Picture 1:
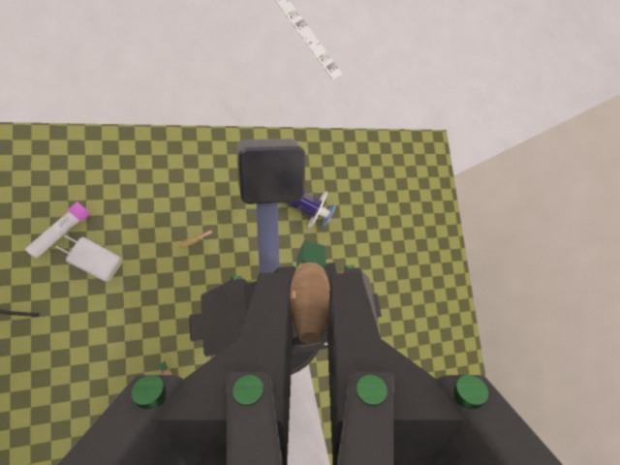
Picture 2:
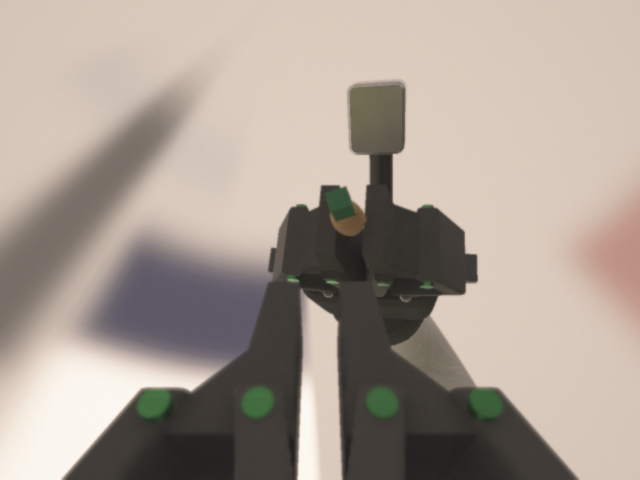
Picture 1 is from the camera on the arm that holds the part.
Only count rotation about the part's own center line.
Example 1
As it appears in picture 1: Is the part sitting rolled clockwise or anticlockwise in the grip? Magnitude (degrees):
20° clockwise
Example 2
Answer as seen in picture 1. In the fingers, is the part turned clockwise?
yes
